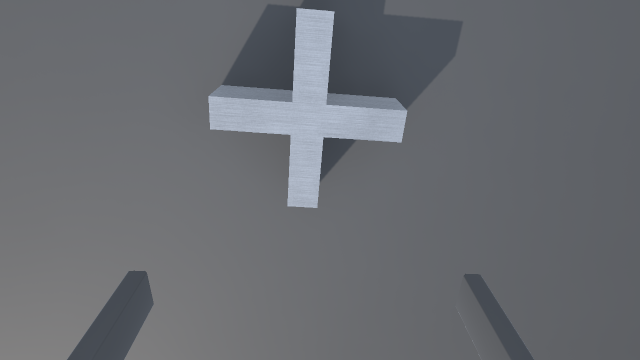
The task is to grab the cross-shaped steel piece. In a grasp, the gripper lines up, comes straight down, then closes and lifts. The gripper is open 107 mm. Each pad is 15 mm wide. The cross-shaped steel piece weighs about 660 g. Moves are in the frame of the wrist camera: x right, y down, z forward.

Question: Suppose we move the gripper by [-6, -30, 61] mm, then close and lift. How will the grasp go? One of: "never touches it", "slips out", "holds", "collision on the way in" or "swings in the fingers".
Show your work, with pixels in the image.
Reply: Open fingertips: [194, 192] and [401, 196]
Their height above the table: 38 mm
Way in: clear.
Between the pads: nothing. They close 10 mm short of it.
Answer: never touches it

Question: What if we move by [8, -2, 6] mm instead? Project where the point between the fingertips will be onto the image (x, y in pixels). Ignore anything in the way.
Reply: [329, 275]

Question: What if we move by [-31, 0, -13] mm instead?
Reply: [207, 298]

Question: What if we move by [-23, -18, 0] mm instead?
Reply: [240, 234]

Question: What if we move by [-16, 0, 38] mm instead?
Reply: [275, 262]

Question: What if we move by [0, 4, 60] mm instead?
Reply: [311, 259]

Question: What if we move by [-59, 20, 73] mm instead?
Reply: [204, 283]

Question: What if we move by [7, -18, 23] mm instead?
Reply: [326, 228]

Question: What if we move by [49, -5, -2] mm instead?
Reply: [449, 274]
